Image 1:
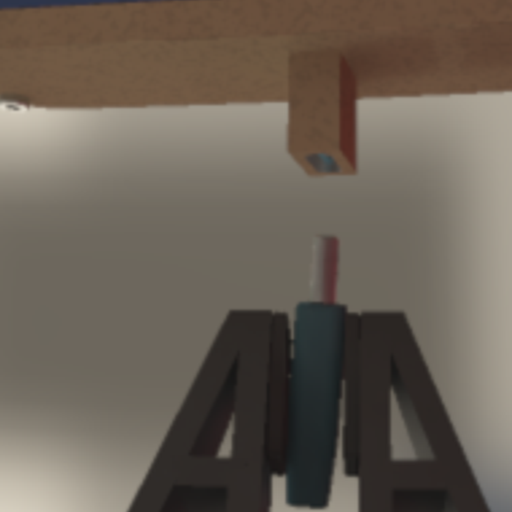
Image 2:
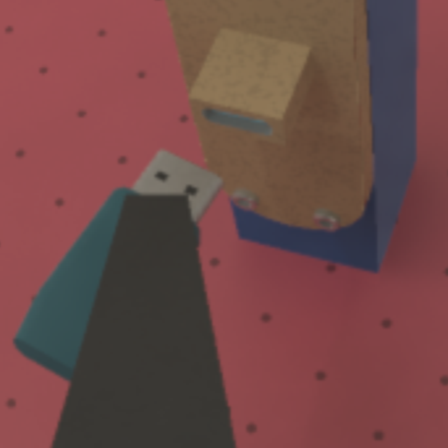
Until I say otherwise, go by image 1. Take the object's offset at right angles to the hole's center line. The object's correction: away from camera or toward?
Toward the camera.
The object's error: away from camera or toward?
Away from the camera.
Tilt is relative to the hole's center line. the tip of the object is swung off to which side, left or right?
right
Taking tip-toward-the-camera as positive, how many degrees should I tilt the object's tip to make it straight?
-8 degrees
